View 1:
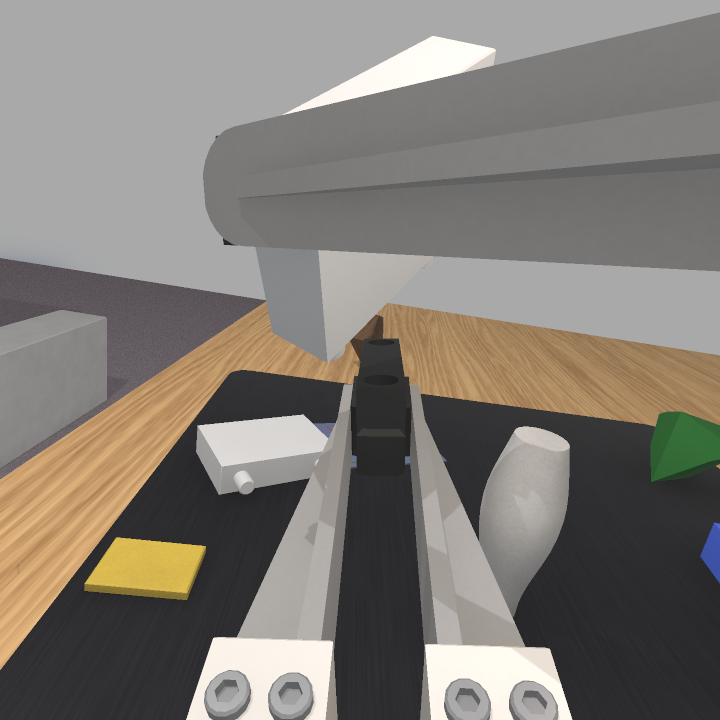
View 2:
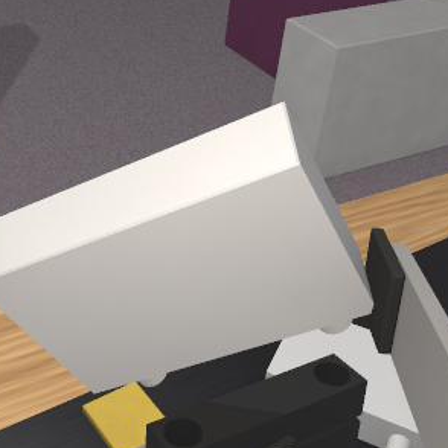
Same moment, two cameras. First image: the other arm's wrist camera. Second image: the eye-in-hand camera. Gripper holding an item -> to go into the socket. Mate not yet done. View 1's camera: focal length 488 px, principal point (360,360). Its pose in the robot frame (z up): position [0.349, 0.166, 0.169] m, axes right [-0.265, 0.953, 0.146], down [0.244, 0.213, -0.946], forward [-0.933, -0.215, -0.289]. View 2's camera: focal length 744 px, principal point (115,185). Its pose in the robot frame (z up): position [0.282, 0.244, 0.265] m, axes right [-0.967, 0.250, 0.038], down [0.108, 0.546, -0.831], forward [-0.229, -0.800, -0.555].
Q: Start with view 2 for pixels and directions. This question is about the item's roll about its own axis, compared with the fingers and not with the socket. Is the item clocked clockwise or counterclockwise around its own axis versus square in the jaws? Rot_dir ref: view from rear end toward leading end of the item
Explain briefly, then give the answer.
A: Across its leading end, its midline runs from (139,376) to (353,314)
Square in the fingers, that would run from (139,367) to (355,323)
So it's rolled about 5° counterclockwise
Answer: Counterclockwise

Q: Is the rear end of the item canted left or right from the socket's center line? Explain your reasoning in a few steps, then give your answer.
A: Leading end at (240,347)
50 mm back along its center line: (131,207)
If it were straight, that would be at (258,132)
The difference has a component of 112.6 px left
At about 5.44 px/mm, that's 112.6 / 5.44 = 20.7 mm
Its rear end leans asin(20.7 / 50) = 24° that way, so its leading end points right
Answer: Left

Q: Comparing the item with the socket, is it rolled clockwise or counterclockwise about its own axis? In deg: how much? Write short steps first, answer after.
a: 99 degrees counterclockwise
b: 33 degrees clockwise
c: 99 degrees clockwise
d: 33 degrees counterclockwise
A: Across its leading end, its midline runs from (139,376) to (353,314)
Matched to the socket, that would run from (156,427) to (321,269)
So it's rolled about 33° clockwise
Answer: b

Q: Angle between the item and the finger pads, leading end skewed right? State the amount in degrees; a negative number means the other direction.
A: 27

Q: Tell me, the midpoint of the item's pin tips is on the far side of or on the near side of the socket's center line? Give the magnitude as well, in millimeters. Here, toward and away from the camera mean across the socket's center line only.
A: Near side, 3.5 mm

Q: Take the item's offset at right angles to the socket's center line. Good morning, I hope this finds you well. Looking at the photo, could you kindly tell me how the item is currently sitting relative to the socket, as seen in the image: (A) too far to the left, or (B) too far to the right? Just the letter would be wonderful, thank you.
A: A

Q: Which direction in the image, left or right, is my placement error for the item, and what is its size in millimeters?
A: Left, 5.7 mm

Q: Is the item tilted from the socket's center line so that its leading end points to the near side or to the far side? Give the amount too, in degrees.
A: Far side, 25 degrees

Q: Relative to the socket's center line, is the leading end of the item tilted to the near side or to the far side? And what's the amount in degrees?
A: Far side, 25 degrees
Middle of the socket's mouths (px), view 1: (381,358)
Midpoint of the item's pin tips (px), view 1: (377,302)
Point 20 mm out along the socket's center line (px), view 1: (381,288)
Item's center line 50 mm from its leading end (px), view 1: (384,106)
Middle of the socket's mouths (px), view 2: (261,401)
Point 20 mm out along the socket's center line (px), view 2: (268,330)
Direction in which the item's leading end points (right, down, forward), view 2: [0.49, 0.63, 0.61]
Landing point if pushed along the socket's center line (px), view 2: (235,408)
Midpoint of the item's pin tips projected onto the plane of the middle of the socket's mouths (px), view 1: (377,364)
